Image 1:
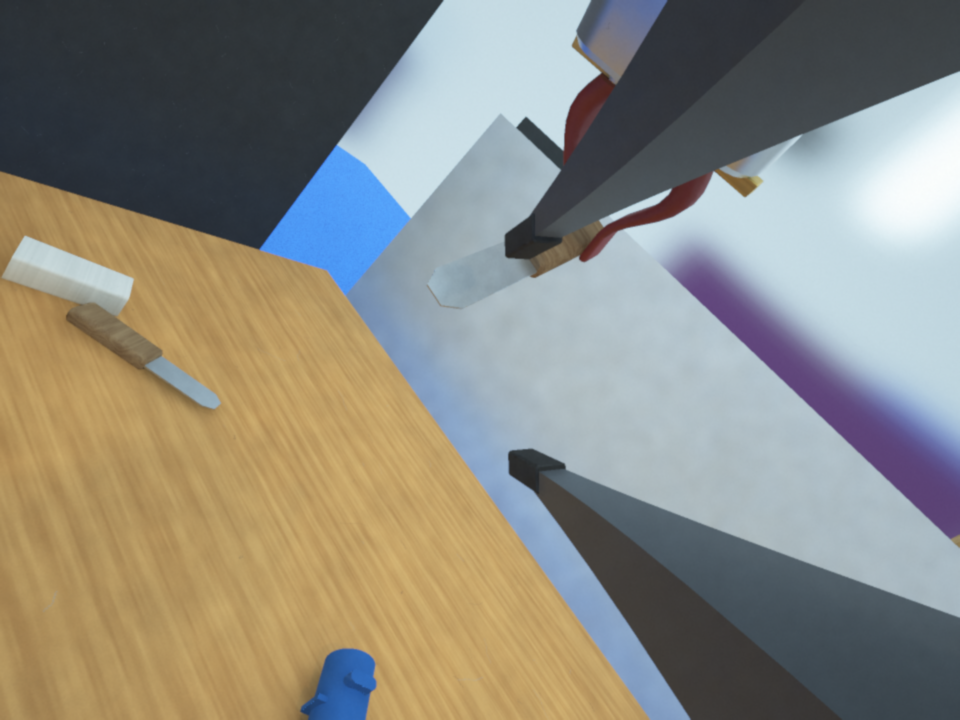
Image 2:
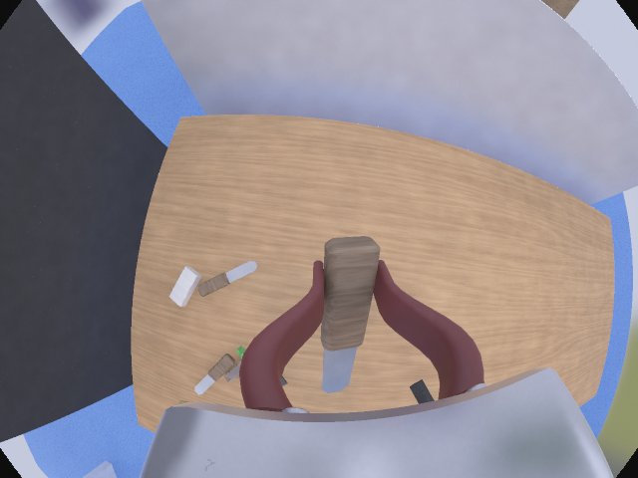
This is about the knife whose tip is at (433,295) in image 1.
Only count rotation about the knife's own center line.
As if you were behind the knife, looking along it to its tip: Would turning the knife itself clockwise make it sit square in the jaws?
yes
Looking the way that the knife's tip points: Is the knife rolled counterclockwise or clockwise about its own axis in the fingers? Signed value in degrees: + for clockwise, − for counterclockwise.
-11.8
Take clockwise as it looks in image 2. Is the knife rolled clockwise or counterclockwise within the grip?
counterclockwise
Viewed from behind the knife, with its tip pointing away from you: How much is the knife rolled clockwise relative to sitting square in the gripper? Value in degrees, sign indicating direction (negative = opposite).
-11.8
